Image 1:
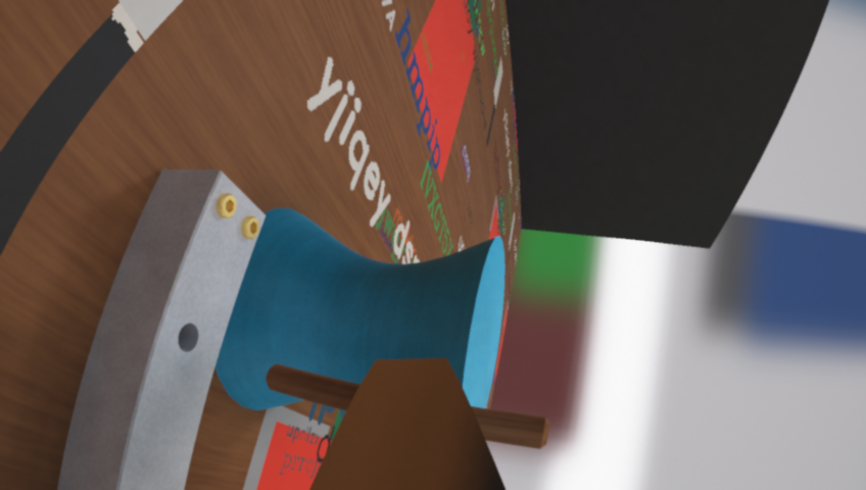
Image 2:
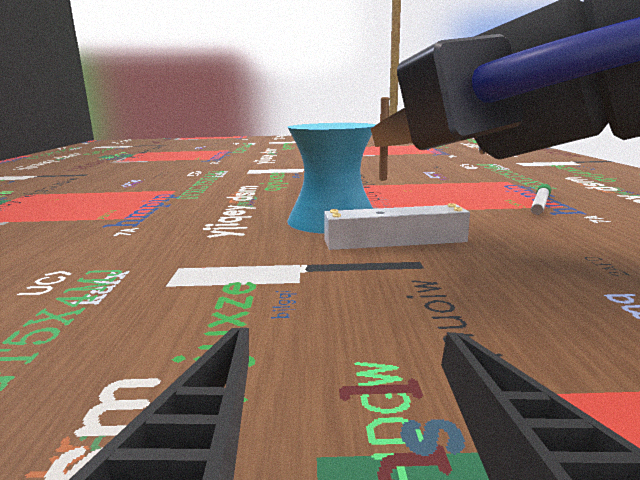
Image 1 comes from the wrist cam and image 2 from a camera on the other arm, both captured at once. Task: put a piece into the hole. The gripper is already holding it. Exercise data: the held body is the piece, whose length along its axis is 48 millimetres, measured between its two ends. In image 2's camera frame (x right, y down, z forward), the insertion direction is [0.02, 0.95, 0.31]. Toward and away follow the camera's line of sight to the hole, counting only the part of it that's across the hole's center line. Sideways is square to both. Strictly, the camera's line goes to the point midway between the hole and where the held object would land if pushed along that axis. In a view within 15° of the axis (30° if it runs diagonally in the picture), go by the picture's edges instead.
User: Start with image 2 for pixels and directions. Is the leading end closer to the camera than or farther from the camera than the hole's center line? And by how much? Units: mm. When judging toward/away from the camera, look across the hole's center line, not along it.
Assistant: farther, 4.1 mm
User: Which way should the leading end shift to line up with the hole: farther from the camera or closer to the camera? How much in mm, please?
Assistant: closer, 4.1 mm
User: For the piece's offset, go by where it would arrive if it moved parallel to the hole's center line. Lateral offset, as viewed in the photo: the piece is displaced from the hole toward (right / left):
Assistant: Right
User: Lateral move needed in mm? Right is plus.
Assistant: -1.2 mm
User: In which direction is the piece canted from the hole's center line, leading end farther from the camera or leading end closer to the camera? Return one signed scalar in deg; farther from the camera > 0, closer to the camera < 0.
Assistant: 0
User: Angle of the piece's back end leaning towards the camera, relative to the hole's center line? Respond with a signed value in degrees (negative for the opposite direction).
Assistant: 0
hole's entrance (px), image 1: (188, 337)
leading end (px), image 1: (271, 376)
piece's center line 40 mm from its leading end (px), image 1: (498, 426)
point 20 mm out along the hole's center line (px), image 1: (269, 361)
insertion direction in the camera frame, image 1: [-0.96, -0.10, 0.27]
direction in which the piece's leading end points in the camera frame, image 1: [-0.96, -0.10, 0.27]
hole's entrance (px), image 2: (380, 212)
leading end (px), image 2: (382, 180)
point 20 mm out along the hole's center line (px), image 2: (380, 179)
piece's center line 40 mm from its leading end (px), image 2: (384, 110)
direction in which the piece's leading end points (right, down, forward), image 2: [0.02, 0.95, 0.31]
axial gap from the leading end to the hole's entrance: 18.7 mm
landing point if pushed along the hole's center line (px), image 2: (382, 211)
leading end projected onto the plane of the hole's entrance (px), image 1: (196, 353)
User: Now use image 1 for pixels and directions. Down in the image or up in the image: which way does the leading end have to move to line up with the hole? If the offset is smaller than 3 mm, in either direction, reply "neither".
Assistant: neither
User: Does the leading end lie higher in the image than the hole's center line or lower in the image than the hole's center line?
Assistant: lower
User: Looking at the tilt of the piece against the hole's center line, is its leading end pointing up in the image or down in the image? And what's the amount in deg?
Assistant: 0 degrees
